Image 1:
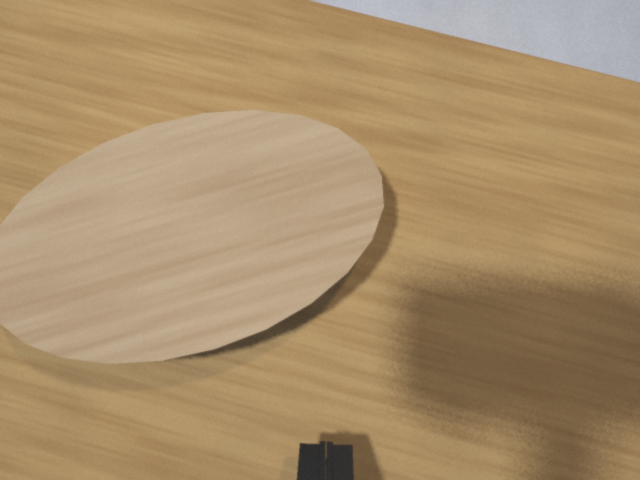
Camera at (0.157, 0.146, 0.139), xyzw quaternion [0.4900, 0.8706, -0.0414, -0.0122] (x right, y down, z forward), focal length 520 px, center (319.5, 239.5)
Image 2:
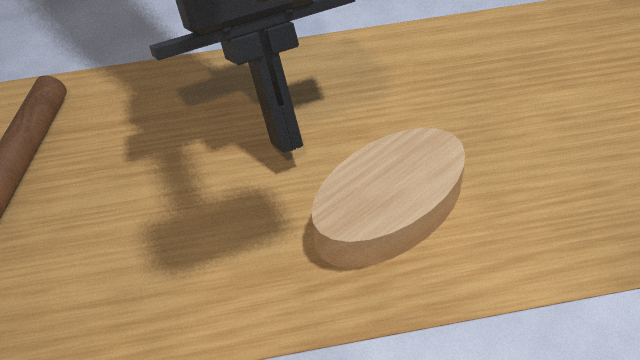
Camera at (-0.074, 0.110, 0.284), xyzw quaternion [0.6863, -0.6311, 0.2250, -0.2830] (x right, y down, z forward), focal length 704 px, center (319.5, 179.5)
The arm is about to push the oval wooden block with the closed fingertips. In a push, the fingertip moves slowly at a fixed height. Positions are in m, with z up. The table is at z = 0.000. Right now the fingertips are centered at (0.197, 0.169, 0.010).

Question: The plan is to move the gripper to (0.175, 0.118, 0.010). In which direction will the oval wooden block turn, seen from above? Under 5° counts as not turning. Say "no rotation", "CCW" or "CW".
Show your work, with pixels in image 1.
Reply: The push goes from (325, 477) to (195, 289).
In image 1, it goes mostly up.
The center of mass is at (194, 238).
The push's line passes left of the center of mass.
Pushing up, left of the center of mass, turns it clockwise.
Answer: CW
